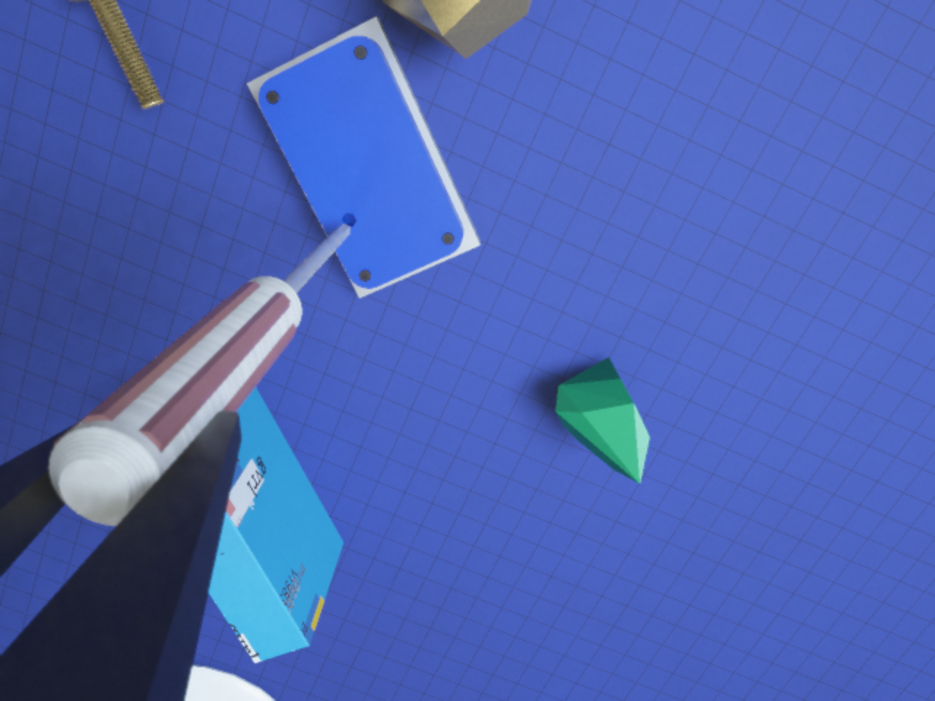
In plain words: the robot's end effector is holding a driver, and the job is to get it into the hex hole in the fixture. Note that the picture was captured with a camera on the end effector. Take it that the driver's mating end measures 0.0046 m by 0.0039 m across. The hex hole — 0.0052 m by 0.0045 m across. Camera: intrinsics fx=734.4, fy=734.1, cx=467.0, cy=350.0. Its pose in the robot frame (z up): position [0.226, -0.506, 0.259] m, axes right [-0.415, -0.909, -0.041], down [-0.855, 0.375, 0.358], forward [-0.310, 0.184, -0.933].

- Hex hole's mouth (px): x=349, y=219
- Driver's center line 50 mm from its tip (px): x=307, y=267
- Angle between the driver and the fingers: 1°
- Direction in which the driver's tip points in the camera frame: [0.04, -0.36, 0.93]
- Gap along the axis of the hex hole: 3.2 mm
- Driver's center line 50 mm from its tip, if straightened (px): x=307, y=267
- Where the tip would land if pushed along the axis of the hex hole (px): x=346, y=228
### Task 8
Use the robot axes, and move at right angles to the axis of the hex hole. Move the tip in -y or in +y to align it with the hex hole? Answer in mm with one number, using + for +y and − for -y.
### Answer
-2.2
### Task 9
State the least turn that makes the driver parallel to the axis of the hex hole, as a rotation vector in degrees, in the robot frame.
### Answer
[0, 0, 0]
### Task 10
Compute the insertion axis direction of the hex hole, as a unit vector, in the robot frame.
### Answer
[0.00, 0.00, -1.00]
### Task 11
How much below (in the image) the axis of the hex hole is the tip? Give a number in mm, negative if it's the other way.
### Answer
2.8
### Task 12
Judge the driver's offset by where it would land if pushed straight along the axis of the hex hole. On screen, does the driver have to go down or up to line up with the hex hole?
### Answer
Up
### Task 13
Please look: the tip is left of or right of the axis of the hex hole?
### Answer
Left
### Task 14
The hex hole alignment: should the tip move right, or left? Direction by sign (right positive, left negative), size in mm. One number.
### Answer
1.2
